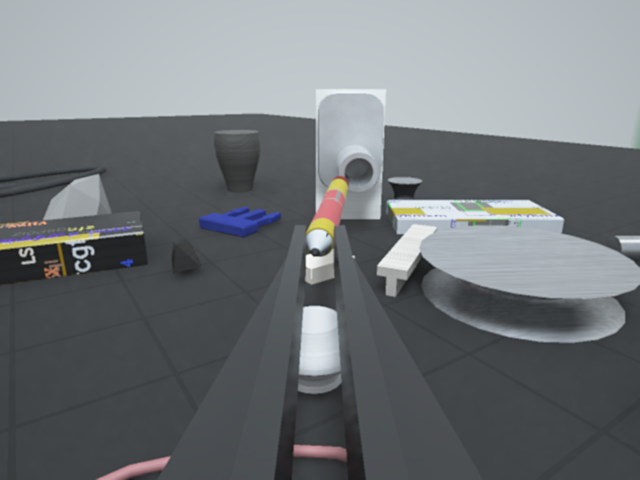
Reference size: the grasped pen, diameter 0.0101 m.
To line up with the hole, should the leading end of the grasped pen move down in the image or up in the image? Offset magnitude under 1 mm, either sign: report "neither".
up

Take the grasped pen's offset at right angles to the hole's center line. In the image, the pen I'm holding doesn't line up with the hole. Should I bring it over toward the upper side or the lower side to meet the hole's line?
upper

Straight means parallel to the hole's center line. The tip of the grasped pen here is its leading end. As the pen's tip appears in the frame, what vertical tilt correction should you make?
Tip tilted up

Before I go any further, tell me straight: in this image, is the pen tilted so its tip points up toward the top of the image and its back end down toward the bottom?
No

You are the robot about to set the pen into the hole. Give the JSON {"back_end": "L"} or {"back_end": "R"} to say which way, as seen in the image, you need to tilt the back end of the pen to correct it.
{"back_end": "R"}

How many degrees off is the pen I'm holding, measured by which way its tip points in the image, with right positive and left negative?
6.0°

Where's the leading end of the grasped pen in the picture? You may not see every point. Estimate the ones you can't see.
[340, 184]

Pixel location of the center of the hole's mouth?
[358, 172]

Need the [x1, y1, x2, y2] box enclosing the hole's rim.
[344, 158, 373, 186]

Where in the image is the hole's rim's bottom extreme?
[358, 186]

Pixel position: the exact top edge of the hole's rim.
[359, 157]

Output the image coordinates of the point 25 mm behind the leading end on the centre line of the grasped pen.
[337, 192]

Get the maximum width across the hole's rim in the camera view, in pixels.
29

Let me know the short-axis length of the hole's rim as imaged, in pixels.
28

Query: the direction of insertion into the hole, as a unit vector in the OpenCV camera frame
[0.00, -0.32, 0.95]

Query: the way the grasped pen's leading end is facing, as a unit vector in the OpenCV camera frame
[0.10, -0.29, 0.95]

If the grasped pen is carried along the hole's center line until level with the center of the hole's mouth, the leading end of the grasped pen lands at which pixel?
[339, 183]
